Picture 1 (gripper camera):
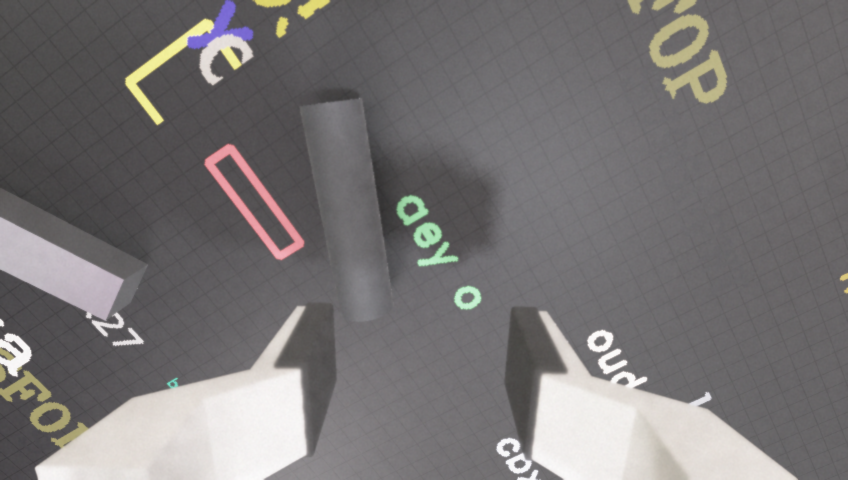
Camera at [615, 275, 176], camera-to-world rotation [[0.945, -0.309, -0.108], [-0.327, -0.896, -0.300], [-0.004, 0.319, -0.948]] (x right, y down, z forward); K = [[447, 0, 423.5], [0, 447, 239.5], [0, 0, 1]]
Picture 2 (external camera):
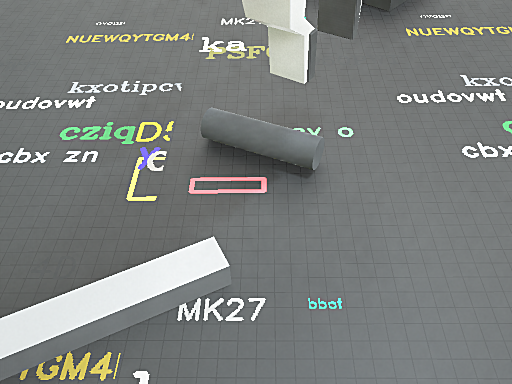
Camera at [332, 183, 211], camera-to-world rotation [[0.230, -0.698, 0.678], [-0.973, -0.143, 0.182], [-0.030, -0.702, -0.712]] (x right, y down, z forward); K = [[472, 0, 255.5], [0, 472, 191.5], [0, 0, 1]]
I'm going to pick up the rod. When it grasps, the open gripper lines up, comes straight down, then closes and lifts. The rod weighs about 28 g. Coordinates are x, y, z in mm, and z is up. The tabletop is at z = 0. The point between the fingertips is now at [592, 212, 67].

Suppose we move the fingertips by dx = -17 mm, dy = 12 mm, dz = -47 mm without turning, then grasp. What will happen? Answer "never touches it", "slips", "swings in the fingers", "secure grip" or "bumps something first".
slips
